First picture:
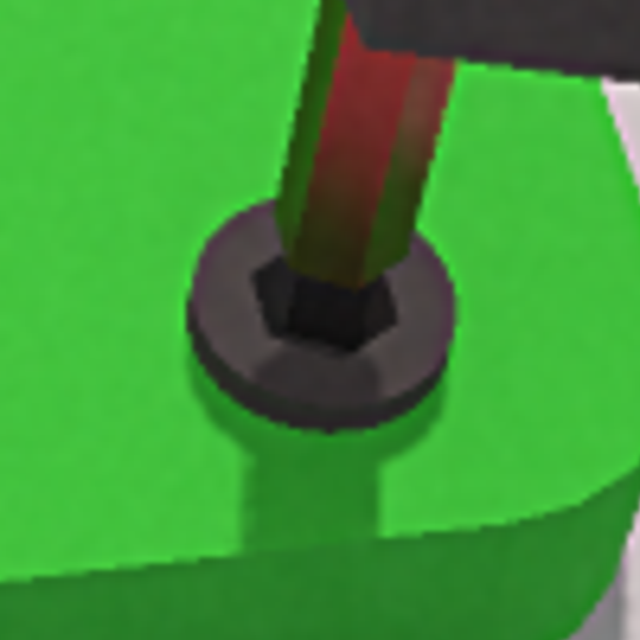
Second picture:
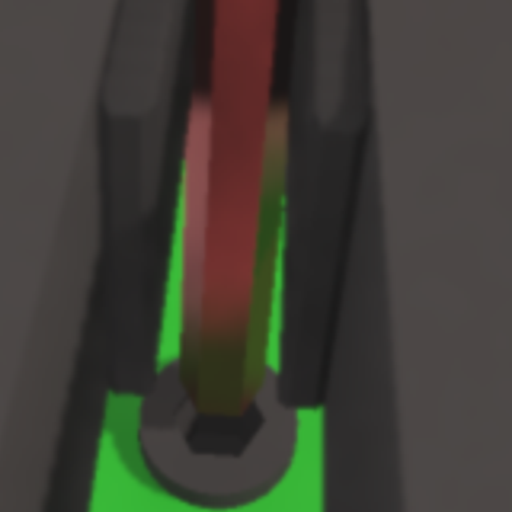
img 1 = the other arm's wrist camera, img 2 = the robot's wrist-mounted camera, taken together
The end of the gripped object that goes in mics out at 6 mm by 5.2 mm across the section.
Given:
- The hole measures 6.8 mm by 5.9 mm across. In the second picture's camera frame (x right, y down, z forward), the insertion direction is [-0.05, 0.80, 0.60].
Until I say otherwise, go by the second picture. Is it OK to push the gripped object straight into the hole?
Yes. It's lined up and straight, so push it straight in.
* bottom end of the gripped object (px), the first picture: (338, 240)
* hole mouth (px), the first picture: (324, 297)
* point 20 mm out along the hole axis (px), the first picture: (396, 1)
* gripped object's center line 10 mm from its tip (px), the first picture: (374, 93)
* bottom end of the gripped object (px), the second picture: (221, 383)
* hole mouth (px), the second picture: (218, 417)
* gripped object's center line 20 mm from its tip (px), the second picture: (234, 190)
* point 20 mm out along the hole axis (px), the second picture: (231, 236)
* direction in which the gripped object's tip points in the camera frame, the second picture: [-0.05, 0.80, 0.60]
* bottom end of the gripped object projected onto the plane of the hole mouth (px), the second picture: (218, 417)
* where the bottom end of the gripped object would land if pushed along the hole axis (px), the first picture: (324, 297)
